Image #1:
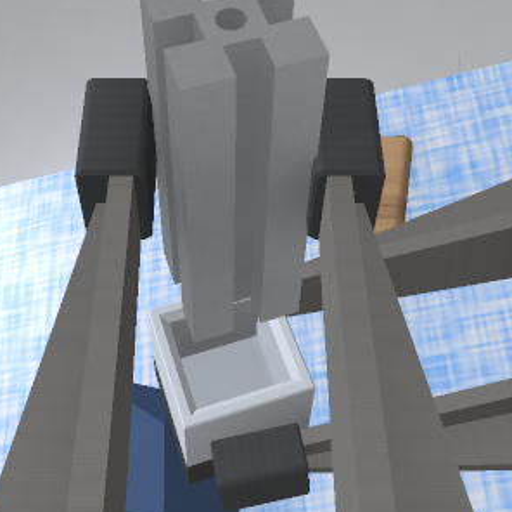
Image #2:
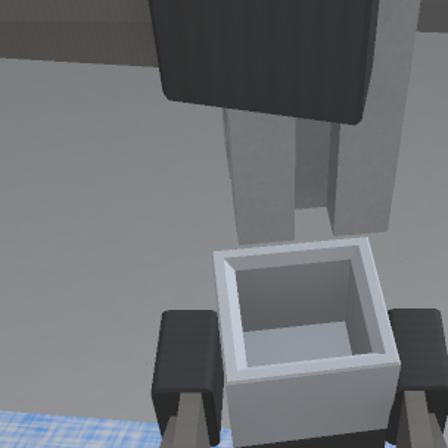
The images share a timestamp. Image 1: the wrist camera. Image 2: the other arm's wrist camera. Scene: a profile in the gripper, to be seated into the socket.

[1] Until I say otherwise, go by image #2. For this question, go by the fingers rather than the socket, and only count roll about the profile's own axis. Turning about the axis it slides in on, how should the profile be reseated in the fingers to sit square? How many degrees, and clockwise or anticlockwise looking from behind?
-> 18 degrees clockwise

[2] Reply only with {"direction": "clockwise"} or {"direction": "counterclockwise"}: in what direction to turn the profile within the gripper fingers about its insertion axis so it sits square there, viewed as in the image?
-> {"direction": "clockwise"}
